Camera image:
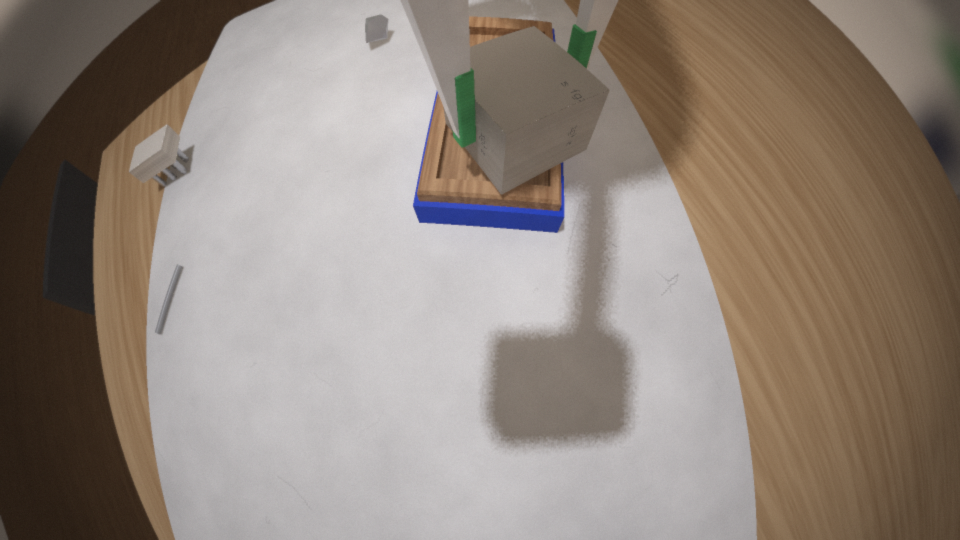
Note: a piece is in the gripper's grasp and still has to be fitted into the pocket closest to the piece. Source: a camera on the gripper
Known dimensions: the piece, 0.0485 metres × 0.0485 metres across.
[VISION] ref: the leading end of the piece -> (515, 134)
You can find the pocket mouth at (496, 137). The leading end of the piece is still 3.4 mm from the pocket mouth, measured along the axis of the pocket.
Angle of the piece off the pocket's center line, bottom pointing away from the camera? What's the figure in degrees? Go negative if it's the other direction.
0
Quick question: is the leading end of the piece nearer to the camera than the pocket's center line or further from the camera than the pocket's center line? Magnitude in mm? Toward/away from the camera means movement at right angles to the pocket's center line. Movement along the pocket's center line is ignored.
Nearer, 0.1 mm
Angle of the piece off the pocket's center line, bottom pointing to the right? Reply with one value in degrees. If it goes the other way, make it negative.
0
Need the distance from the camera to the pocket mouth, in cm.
17.6 cm
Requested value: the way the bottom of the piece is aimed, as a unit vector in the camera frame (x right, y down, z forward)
[0.01, 0.30, 0.95]
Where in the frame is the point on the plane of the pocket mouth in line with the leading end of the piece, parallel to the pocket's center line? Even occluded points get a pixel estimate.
(515, 139)
